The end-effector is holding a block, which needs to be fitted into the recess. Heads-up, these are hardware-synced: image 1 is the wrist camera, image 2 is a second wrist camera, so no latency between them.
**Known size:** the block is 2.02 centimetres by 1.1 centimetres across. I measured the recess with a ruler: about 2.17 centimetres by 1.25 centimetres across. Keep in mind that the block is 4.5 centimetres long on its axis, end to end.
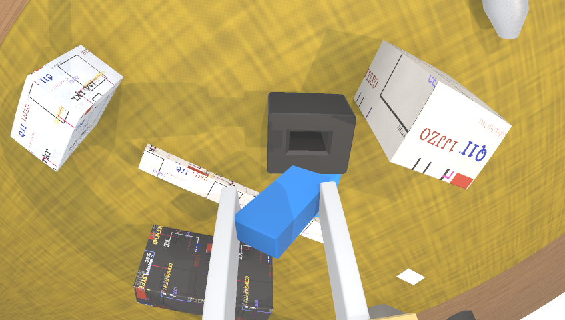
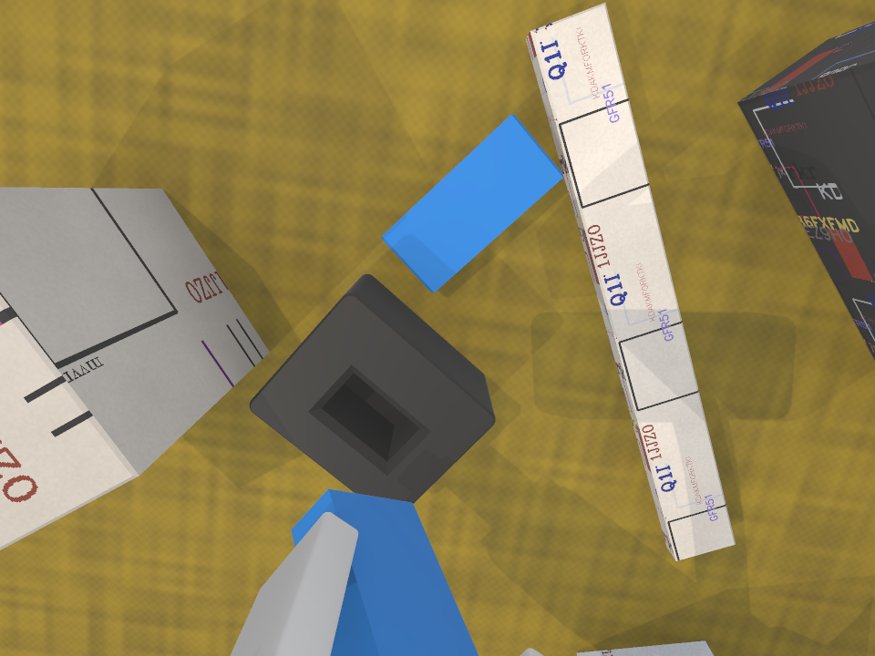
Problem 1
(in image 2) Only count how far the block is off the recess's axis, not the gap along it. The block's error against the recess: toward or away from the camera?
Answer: Away
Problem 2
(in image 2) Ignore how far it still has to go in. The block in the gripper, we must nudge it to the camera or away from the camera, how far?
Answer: To the camera, 1.6 mm.
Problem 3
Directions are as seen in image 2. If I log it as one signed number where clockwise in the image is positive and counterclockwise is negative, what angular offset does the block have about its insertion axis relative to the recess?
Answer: -4°
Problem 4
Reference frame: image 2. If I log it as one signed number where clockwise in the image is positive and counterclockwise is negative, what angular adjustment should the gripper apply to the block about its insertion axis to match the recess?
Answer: 4°
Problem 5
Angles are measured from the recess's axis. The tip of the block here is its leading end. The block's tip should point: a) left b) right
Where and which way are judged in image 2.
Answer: b
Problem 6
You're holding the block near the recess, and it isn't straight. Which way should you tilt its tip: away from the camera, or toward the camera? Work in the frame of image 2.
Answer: away
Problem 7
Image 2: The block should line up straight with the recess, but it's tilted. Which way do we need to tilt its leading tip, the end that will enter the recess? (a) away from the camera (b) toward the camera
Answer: a
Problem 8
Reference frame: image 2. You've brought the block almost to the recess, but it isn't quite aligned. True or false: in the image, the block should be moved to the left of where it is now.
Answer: True
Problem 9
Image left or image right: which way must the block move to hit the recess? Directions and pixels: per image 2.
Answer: Image left
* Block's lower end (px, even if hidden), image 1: (312, 180)
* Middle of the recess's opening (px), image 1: (309, 142)
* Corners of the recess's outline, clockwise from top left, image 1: (290, 132), (329, 133), (326, 152), (289, 152)
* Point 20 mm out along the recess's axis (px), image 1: (313, 163)
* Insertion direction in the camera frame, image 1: [-0.04, -0.56, 0.83]
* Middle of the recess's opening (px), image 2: (369, 421)
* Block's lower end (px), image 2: (354, 512)
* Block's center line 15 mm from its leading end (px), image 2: (380, 590)
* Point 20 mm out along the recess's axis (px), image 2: (357, 462)
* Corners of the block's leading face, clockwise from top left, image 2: (328, 488), (406, 501), (376, 532), (295, 524)
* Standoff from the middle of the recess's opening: 34.7 mm
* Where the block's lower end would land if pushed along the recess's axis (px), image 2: (376, 429)
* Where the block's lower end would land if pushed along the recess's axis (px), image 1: (304, 142)
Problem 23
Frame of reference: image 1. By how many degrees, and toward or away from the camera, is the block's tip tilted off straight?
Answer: 13 degrees, away from the camera.
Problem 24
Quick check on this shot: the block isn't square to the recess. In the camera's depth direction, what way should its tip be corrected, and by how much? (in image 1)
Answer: Toward the camera, 13°
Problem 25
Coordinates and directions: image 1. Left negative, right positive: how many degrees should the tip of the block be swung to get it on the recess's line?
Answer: -33°
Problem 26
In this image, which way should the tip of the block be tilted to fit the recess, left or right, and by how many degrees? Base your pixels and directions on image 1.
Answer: Left, 33 degrees
